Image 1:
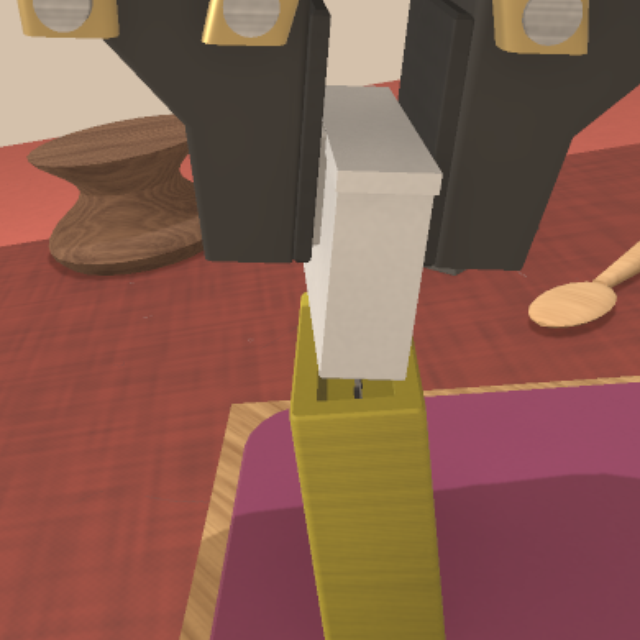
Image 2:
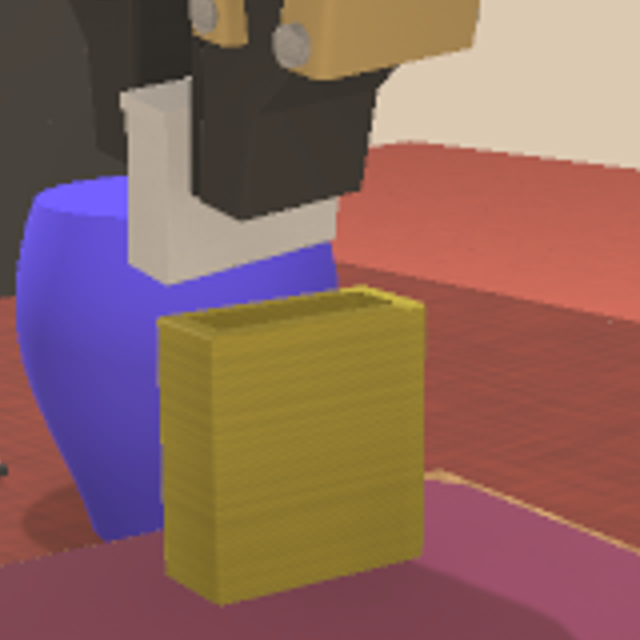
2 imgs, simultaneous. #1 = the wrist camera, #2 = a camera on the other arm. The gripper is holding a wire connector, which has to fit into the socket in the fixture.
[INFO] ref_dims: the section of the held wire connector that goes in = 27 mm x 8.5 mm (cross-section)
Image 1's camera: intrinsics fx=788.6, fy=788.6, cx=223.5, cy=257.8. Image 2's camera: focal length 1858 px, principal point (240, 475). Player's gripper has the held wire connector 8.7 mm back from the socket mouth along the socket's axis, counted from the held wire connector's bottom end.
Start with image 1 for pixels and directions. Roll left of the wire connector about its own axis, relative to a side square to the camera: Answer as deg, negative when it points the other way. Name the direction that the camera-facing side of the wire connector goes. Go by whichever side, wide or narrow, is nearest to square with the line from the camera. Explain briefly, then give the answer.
Across its bottom, its midline runs from (309, 310) to (383, 312)
Square to the camera, that would run from (309, 307) to (384, 315)
So it's rolled about 10° right
=> -10

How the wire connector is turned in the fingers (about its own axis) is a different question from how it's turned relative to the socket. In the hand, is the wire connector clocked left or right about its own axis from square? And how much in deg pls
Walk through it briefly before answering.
Across its bottom, its midline runs from (309, 310) to (383, 312)
Square in the fingers, that would run from (309, 310) to (383, 312)
So it's rolled about 0°
=> 0°

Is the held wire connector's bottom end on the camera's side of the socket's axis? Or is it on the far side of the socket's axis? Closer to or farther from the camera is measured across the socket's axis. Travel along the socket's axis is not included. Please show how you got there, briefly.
Image 1: bottom at (346, 311), socket at (353, 340)
Image 2: bottom at (233, 252), socket at (292, 309)
Let g be the gap along the axis, d the offset away from image 1's camera, and s the offset to the right in image 1
s ≈ -0.4 mm
In image 1 it looks 3.4 mm out along the axis: 0.88 g + 0.48 d = 3.4
In image 2 it looks -7.5 mm across the axis (right is positive): 0.82 d + 0.58 s = -7.5
Solving: g = 8.7 mm, d = -8.9 mm
=> Camera's side

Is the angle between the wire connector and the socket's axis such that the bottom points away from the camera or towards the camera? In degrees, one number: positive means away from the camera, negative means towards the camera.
5

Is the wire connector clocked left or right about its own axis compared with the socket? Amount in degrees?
6° right

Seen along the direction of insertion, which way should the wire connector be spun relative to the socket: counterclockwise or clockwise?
It should be spun clockwise.

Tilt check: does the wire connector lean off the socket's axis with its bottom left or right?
Left

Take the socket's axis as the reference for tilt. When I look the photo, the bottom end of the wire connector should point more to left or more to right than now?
right
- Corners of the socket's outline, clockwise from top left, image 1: (321, 298), (383, 292), (395, 396), (316, 401)
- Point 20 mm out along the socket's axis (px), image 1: (336, 194)
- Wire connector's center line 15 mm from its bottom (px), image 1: (359, 190)
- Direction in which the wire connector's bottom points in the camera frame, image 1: [-0.02, 0.89, 0.46]
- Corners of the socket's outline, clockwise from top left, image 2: (185, 317), (358, 291), (396, 302), (220, 330)
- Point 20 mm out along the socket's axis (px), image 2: (290, 157)
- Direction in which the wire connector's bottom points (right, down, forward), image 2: [-0.02, 0.87, 0.49]
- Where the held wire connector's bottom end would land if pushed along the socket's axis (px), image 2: (234, 318)
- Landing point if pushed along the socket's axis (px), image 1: (354, 376)

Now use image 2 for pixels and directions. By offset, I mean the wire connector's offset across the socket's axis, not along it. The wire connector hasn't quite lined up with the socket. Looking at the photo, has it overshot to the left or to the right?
It has overshot to the left.

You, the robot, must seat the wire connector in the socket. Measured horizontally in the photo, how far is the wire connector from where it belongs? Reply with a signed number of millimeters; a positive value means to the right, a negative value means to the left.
-7.5 mm
